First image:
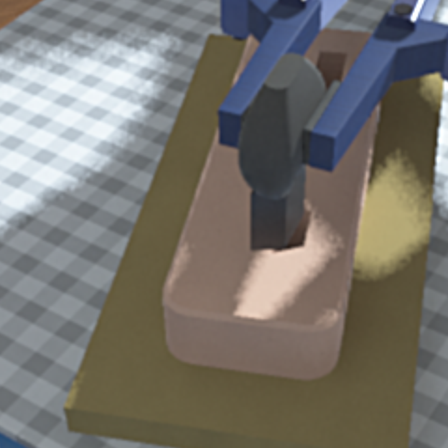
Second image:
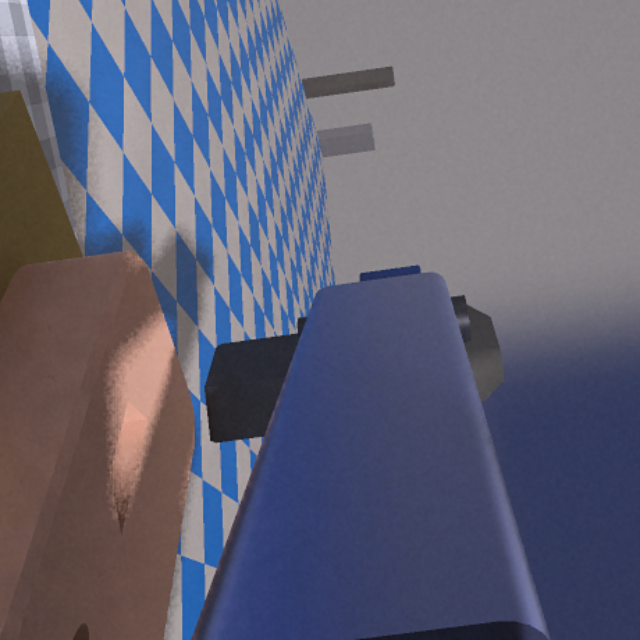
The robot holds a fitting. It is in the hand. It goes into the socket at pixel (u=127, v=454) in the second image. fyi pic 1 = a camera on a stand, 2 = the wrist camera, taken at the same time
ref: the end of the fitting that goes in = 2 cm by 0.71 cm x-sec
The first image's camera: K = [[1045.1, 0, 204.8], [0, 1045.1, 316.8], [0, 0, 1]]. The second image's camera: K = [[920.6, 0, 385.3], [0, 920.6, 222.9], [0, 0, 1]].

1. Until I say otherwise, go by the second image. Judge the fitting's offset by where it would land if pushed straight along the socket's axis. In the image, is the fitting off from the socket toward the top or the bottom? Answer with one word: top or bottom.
top
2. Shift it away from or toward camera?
Toward
